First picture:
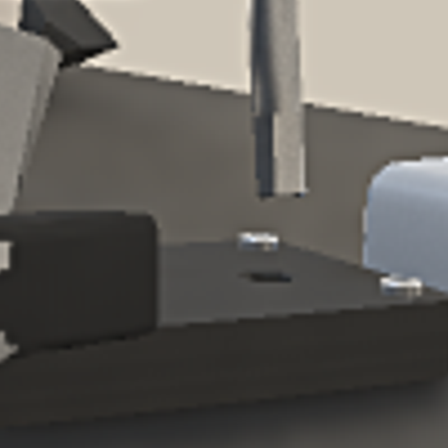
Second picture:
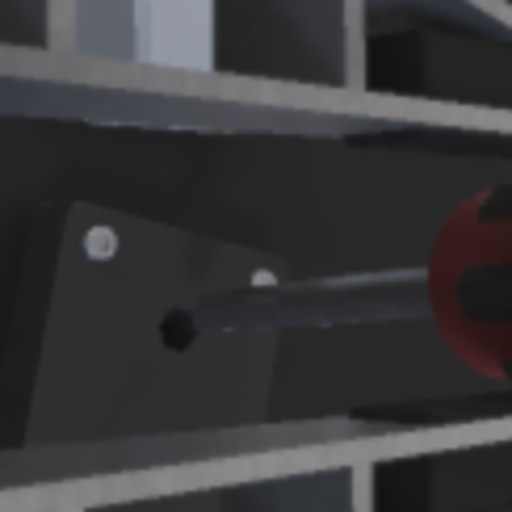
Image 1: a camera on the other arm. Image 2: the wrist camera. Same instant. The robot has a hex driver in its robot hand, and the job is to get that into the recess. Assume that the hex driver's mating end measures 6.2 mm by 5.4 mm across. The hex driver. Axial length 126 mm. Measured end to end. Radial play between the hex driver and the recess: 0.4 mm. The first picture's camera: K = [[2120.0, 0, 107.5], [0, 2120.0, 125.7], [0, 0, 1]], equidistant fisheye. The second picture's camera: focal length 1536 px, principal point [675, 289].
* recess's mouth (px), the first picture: [268, 276]
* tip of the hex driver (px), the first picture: [281, 197]
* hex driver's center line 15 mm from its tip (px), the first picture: [275, 74]
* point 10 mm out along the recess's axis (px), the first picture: [273, 194]
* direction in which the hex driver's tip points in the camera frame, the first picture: [0.05, 1.00, -0.05]
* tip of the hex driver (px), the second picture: [210, 311]
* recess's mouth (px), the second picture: [179, 329]
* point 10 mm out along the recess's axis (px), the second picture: [219, 330]
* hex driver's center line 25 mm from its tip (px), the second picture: [290, 304]
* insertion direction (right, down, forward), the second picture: [-0.80, 0.01, 0.60]
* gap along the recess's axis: 9.3 mm
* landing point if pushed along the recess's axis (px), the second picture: [172, 311]
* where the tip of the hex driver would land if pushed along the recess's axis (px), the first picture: [277, 272]
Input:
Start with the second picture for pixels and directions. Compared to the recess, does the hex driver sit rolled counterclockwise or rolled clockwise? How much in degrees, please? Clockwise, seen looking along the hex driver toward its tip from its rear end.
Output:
Hard to tell from this view: probably between 0 degrees and 28 degrees counterclockwise. I'd look again from closer, or from another side.
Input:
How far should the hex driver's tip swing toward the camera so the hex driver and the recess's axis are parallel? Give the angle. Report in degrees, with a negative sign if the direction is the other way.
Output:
11
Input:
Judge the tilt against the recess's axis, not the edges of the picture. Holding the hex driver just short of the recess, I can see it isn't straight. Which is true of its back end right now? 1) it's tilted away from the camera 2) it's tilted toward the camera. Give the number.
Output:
2
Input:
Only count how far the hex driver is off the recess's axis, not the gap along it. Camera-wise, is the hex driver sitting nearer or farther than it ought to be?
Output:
nearer
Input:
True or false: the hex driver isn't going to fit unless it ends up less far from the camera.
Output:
False
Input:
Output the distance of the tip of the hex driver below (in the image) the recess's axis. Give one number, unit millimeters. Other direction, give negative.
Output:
-2.8
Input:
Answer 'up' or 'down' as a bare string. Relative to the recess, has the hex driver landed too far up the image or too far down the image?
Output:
up
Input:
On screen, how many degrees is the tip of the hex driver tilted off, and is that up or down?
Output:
2°, down
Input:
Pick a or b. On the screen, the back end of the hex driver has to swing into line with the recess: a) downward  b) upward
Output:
a
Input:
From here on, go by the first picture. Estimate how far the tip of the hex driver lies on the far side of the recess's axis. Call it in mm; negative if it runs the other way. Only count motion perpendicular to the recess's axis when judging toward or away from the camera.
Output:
2.9
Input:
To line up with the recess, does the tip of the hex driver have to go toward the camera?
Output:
yes
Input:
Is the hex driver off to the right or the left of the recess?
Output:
It's off to the right.
